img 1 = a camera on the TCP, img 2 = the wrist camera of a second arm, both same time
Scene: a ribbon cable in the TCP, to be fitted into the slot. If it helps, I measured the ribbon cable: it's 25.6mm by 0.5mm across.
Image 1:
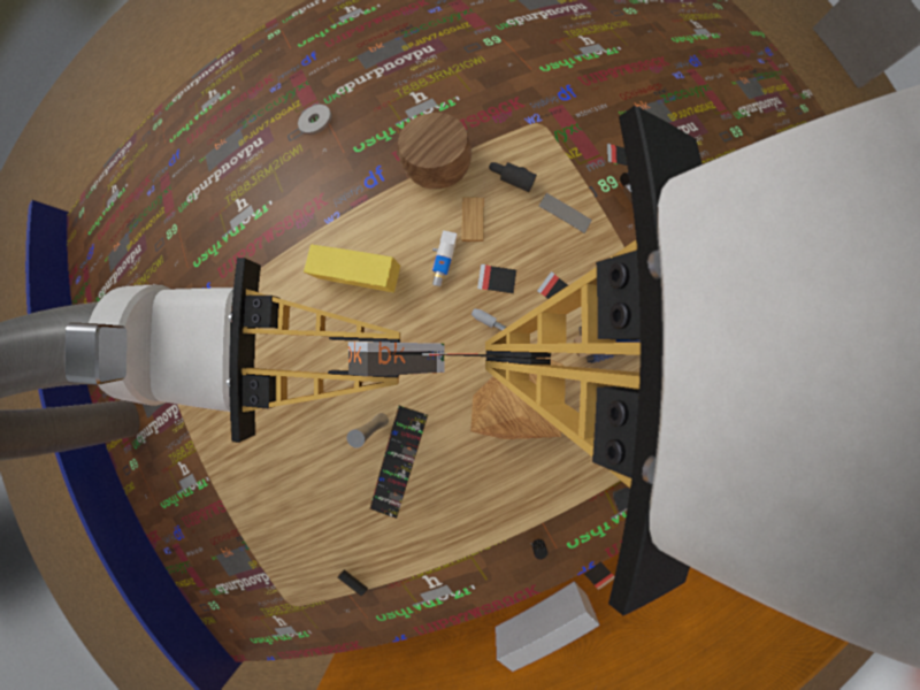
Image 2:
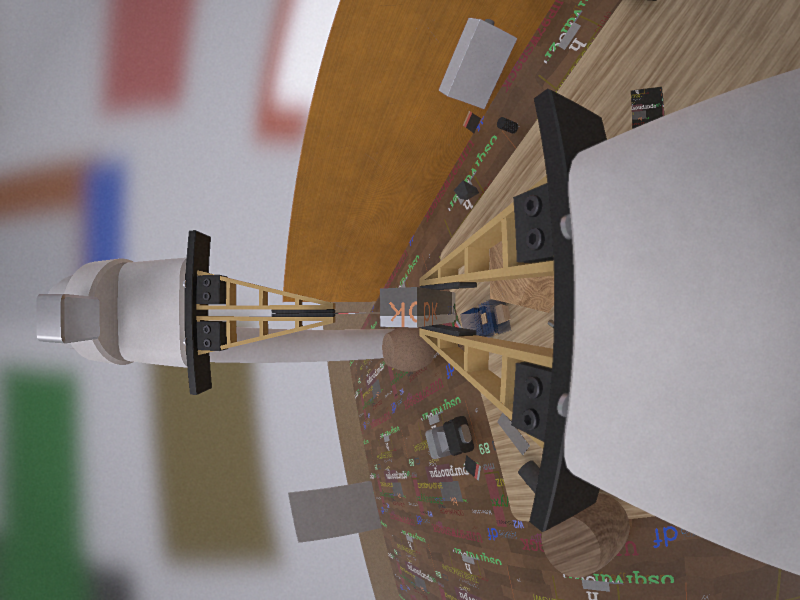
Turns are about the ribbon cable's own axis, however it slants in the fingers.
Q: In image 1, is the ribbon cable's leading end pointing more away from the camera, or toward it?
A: away
